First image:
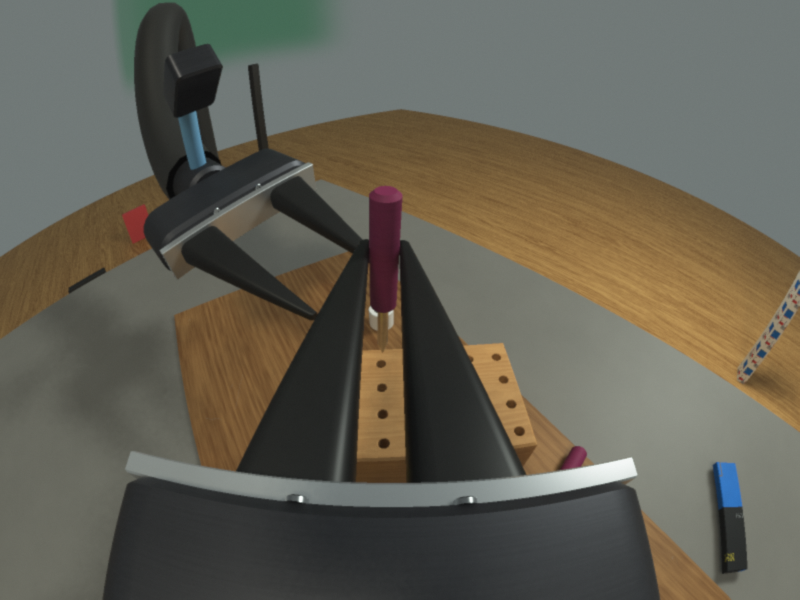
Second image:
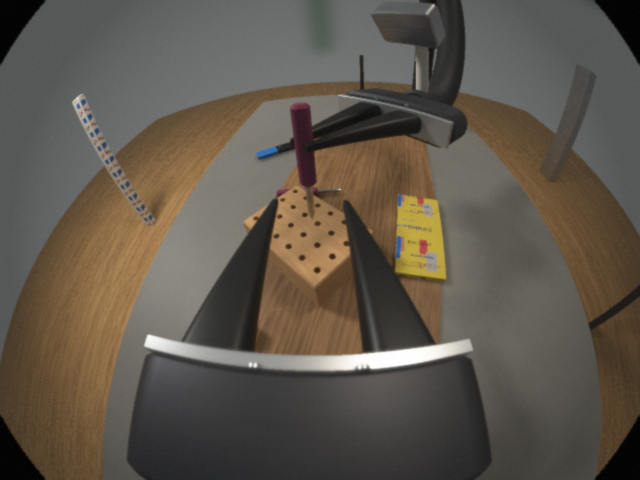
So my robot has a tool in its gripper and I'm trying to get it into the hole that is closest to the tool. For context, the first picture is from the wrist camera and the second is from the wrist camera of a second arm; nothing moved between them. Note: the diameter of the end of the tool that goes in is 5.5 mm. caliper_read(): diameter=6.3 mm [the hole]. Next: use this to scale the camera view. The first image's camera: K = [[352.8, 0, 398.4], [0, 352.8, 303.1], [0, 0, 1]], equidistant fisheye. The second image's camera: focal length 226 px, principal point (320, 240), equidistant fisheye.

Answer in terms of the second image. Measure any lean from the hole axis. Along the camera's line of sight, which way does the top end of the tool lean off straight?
Away from the camera

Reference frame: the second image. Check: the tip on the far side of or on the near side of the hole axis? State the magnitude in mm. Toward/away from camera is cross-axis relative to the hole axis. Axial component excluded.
far side, 1.5 mm

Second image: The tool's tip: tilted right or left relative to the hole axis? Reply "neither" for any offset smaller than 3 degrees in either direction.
neither

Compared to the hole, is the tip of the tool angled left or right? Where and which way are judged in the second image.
Left.
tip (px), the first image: (382, 352)
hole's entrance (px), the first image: (381, 387)
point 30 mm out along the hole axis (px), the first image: (379, 355)
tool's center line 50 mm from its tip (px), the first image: (383, 282)
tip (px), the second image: (312, 219)
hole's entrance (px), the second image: (317, 244)
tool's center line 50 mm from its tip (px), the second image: (306, 166)
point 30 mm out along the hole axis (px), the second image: (314, 223)
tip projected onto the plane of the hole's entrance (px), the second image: (316, 243)
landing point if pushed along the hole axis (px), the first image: (384, 387)
